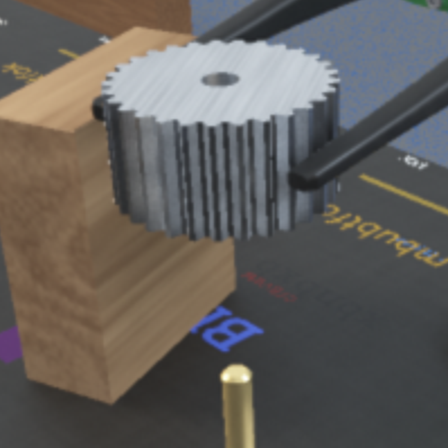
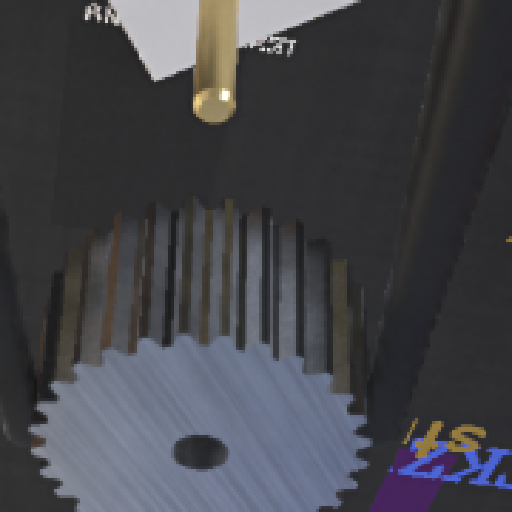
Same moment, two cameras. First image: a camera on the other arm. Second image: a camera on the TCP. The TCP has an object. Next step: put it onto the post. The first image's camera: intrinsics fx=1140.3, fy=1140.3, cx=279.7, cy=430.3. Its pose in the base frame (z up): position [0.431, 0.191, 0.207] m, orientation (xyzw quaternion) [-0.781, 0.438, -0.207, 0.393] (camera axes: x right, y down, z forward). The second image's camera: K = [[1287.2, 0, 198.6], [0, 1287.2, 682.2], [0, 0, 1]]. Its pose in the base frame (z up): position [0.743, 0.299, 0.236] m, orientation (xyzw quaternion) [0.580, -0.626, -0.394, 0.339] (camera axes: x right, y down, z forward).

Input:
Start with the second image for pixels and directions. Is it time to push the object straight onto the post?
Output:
Yes. It's lined up and straight, so guide it straight on.

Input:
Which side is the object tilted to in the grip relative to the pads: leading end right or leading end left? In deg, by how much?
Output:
right, 2°
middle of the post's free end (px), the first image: (236, 371)
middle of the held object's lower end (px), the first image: (226, 189)
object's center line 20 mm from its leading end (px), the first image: (221, 93)
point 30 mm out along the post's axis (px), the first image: (230, 253)
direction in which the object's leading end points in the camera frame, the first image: [0.02, 0.80, 0.60]
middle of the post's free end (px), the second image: (214, 110)
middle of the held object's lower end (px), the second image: (205, 324)
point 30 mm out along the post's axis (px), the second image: (208, 249)
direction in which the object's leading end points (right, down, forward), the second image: [0.03, -0.89, 0.46]
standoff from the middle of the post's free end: 44 mm
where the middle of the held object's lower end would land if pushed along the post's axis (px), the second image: (214, 110)
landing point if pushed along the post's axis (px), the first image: (235, 371)

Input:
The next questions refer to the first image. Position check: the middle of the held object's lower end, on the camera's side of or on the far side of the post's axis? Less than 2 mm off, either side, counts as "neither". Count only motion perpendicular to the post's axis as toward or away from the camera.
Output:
neither
